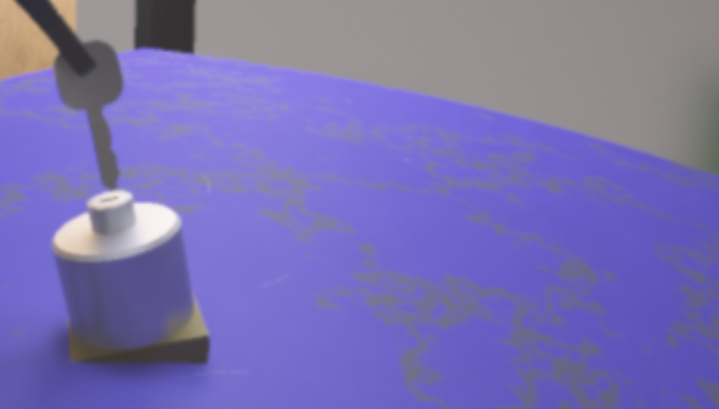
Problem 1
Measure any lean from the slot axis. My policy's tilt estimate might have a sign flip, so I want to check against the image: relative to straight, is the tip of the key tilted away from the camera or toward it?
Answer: The tip is tilted toward the camera.

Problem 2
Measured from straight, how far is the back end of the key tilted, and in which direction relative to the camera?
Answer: 10°, away from the camera

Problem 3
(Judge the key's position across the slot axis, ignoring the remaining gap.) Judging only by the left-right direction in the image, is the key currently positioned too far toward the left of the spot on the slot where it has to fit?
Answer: No
